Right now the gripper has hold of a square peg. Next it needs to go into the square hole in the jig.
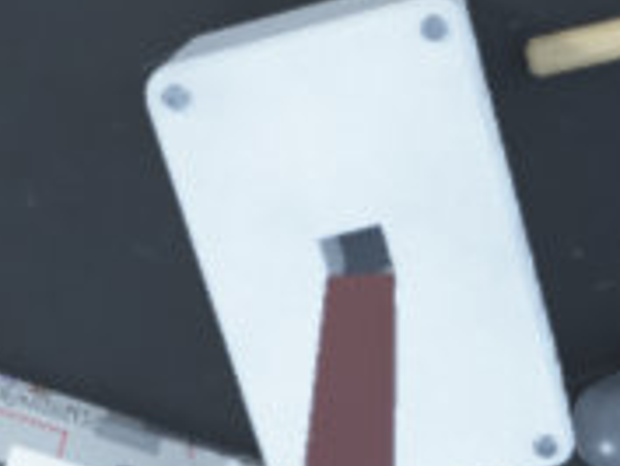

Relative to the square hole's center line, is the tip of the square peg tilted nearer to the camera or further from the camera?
nearer
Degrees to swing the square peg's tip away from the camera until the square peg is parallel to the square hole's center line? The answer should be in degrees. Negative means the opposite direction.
+7
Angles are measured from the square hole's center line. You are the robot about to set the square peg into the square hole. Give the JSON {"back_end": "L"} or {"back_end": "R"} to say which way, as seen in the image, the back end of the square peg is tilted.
{"back_end": "R"}
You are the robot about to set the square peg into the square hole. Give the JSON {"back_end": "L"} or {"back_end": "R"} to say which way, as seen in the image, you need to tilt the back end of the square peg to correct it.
{"back_end": "L"}
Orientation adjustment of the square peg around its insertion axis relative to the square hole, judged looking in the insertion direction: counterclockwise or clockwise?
counterclockwise
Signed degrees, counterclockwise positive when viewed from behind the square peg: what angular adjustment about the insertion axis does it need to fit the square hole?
+14
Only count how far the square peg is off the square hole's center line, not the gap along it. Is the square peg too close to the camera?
Yes.
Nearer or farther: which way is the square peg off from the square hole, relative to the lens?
Nearer
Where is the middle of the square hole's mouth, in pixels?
(358, 262)
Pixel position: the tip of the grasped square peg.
(361, 305)
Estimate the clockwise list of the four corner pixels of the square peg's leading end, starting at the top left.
(325, 274), (395, 273), (397, 335), (328, 336)
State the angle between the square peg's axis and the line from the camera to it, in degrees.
28
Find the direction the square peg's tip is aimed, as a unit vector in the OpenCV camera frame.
[0.01, -0.40, 0.92]
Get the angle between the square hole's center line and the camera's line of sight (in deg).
19
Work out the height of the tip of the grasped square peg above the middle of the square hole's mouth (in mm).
41.5
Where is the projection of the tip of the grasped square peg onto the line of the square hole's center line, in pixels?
(341, 350)
